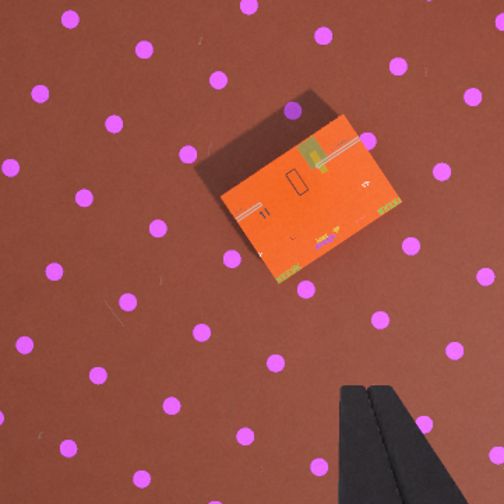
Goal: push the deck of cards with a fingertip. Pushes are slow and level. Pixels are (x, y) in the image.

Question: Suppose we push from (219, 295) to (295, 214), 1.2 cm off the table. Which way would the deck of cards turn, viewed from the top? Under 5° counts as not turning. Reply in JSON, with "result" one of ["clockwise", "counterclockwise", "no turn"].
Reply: {"result": "no turn"}
